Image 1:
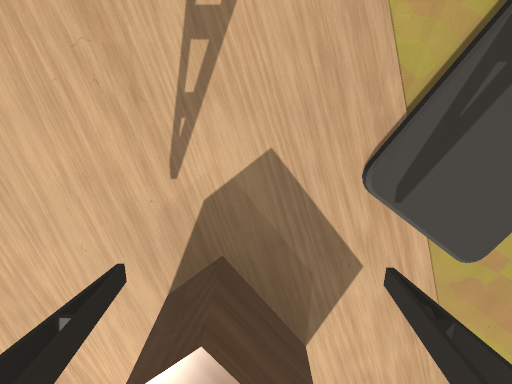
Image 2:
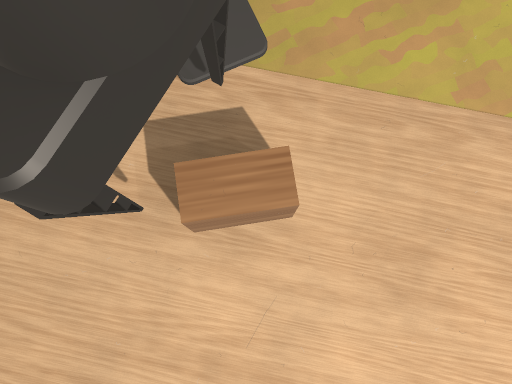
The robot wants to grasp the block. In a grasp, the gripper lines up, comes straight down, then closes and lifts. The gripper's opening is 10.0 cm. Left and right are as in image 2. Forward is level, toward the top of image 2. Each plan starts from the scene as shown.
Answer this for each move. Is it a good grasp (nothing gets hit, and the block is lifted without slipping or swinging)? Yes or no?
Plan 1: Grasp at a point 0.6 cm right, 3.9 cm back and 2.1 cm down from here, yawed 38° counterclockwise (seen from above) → Yes
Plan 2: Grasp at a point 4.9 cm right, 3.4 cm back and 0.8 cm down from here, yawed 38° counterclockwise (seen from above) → Yes
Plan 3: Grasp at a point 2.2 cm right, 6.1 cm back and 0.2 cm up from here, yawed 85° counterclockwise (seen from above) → No
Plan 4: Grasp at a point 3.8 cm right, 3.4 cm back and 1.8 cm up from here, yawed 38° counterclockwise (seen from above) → Yes
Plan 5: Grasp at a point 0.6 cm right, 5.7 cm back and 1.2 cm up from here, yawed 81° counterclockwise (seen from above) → No
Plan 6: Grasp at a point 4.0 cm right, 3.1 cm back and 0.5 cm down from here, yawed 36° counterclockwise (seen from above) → Yes
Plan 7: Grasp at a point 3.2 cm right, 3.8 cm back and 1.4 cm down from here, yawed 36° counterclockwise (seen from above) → Yes
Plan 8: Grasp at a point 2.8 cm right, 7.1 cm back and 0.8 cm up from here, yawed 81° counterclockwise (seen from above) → No
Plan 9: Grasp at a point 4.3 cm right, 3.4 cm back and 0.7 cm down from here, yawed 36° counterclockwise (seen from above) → Yes
